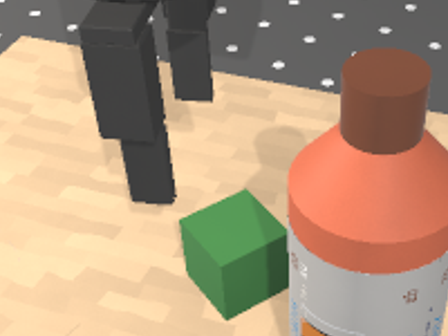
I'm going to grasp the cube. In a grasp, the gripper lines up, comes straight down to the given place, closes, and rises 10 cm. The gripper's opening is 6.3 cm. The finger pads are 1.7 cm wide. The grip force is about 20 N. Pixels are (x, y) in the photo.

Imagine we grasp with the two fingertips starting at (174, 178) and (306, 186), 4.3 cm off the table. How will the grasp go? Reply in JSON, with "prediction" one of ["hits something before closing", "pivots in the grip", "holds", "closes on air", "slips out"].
{"prediction": "closes on air"}
